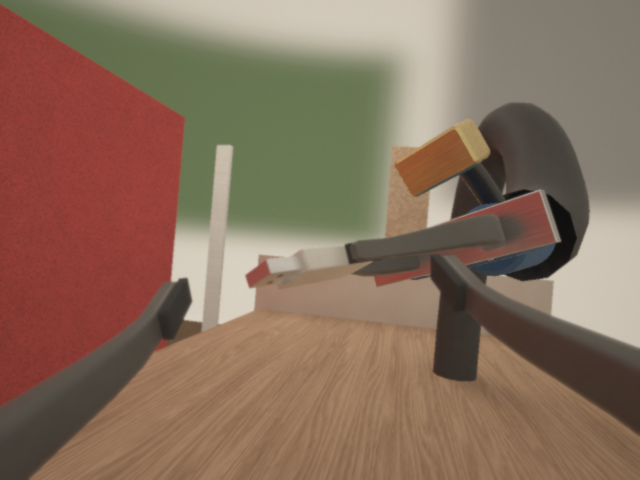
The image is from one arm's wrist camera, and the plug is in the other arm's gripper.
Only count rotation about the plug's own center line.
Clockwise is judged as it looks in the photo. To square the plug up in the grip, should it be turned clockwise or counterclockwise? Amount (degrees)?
10 degrees clockwise

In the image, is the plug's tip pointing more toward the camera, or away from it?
toward
